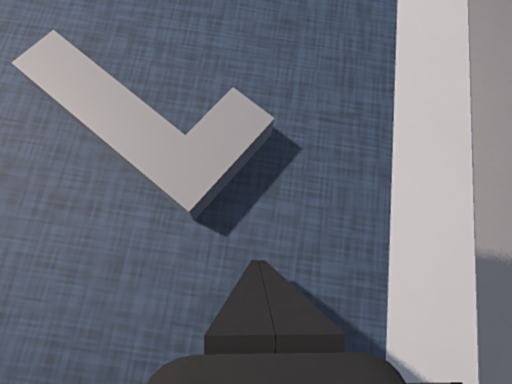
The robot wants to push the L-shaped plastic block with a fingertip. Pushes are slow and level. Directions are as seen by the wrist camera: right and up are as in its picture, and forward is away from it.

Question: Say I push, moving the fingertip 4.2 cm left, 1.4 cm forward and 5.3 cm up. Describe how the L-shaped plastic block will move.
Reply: It slides along with almost no turn.
